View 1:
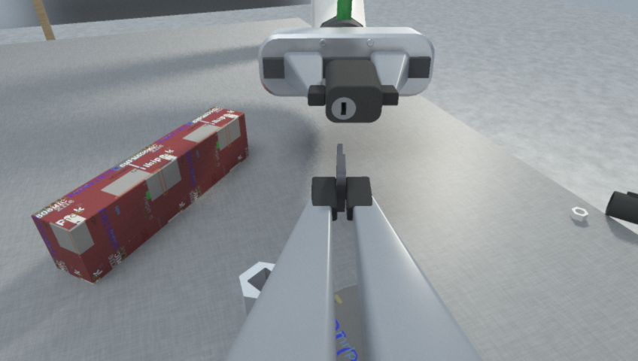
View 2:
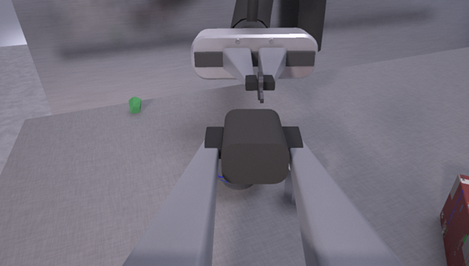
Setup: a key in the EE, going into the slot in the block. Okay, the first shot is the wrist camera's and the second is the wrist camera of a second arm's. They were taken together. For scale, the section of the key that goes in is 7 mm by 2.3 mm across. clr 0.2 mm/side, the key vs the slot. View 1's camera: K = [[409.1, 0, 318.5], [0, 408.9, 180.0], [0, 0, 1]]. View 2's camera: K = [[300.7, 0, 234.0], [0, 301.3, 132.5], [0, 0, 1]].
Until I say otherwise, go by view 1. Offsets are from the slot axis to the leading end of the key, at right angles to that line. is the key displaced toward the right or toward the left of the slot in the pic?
toward the left
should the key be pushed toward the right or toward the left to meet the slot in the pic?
toward the right
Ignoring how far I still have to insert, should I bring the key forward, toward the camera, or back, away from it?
I should bring it back.
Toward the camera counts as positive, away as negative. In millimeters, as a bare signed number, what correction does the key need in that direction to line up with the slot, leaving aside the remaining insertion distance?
-1.7
